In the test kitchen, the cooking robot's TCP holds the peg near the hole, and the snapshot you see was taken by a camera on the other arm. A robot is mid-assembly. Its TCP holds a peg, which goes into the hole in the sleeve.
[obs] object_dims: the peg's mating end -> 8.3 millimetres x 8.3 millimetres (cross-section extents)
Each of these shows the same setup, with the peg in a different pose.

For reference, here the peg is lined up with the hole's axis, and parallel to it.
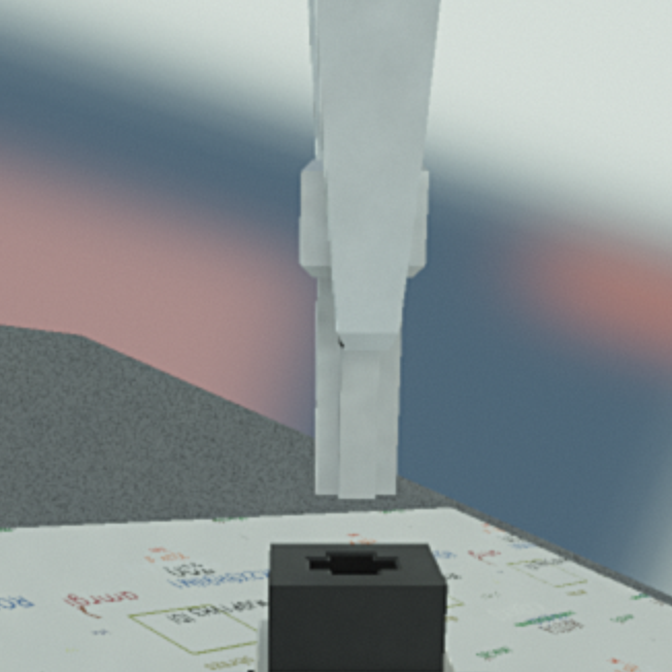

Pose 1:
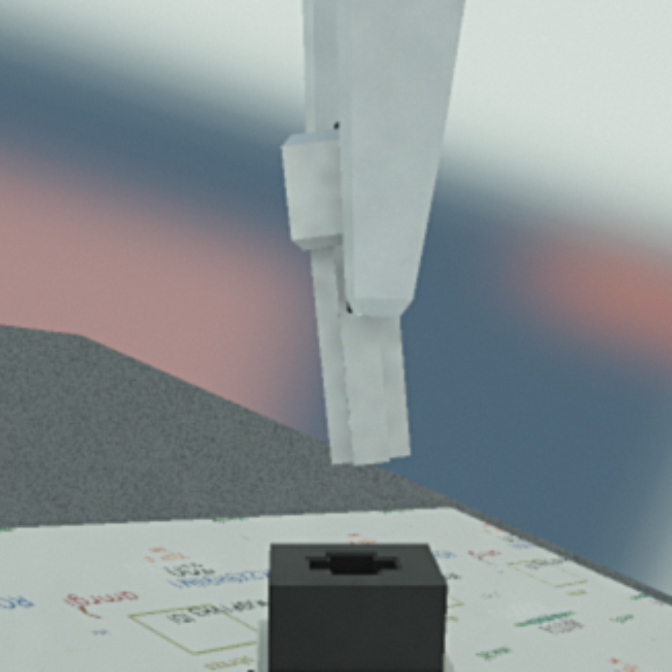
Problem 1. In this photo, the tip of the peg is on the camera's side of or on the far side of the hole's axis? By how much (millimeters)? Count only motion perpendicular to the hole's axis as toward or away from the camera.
Far side, 3 mm
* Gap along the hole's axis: 11 mm

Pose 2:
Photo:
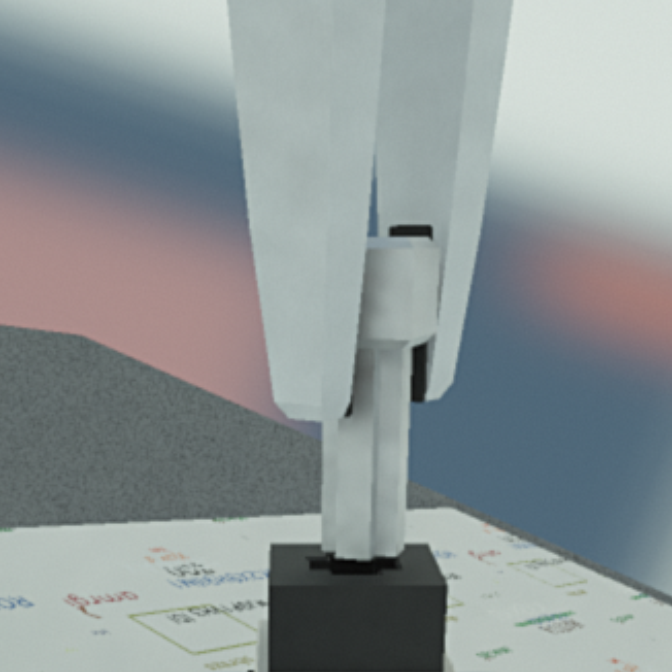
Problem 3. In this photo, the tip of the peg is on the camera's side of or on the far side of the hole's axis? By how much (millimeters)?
Far side, 1 mm
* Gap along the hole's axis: 1 mm

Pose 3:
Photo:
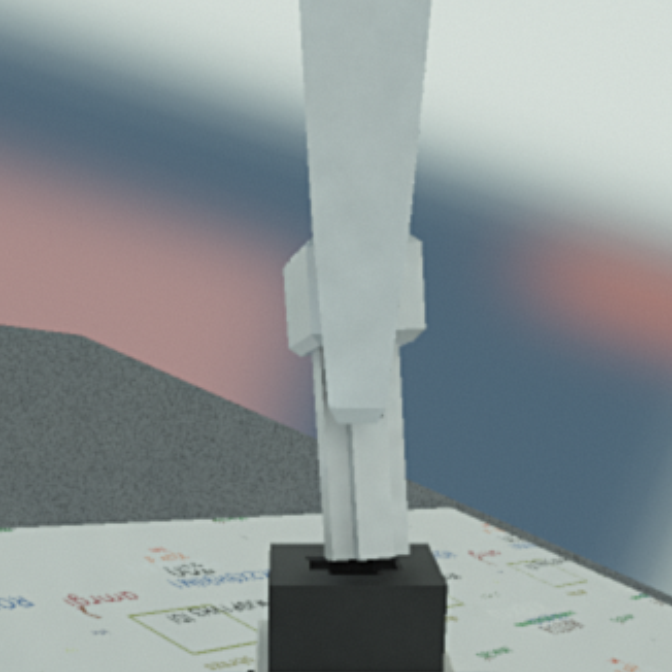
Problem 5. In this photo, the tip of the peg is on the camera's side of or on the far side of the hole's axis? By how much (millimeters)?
Camera's side, 1 mm
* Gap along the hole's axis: 1 mm

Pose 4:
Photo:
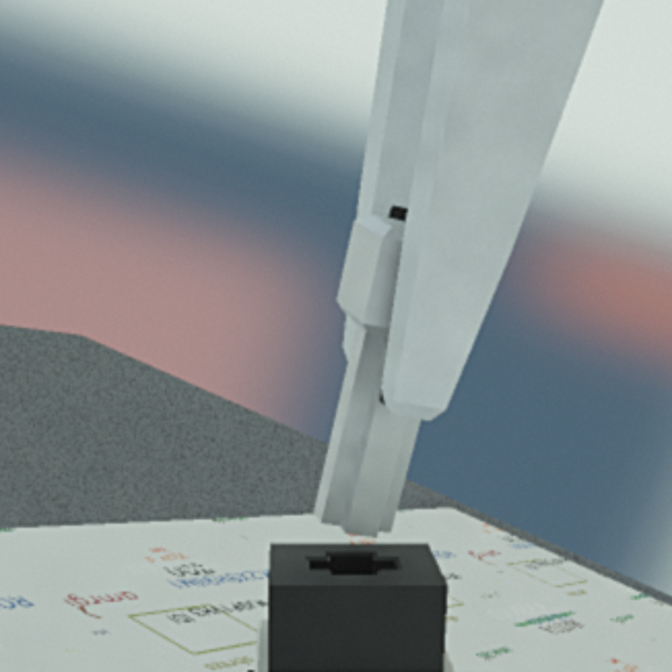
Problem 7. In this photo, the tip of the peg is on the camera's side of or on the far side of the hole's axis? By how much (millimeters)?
Far side, 8 mm
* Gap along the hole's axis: 3 mm

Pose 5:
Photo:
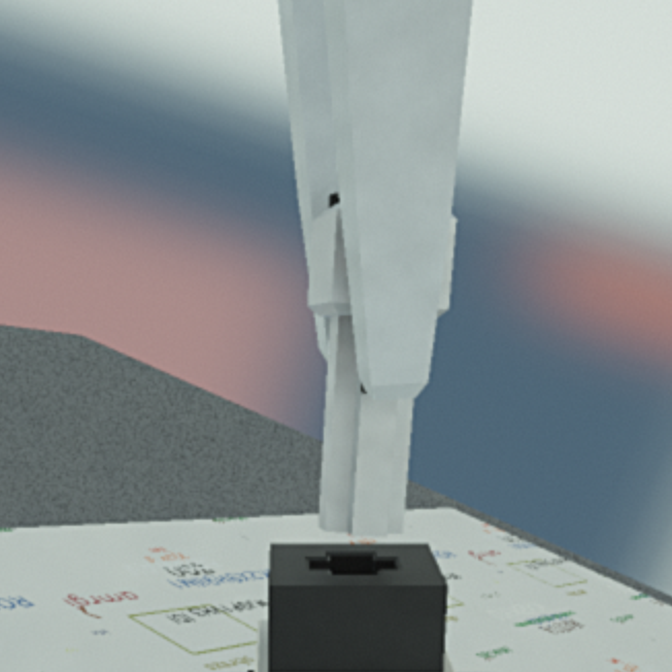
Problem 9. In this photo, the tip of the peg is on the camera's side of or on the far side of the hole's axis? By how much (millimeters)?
Camera's side, 1 mm
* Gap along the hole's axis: 4 mm

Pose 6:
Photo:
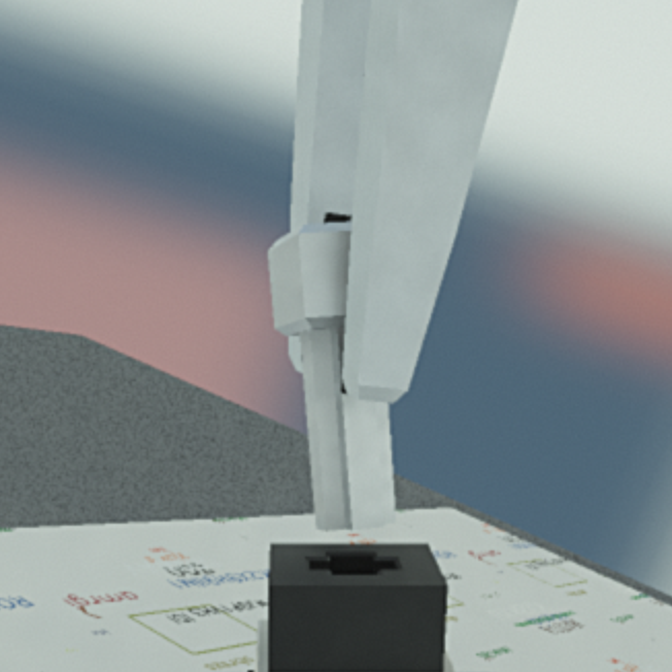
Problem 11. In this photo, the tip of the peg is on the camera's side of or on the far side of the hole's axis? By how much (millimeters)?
Far side, 8 mm
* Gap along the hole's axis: 2 mm
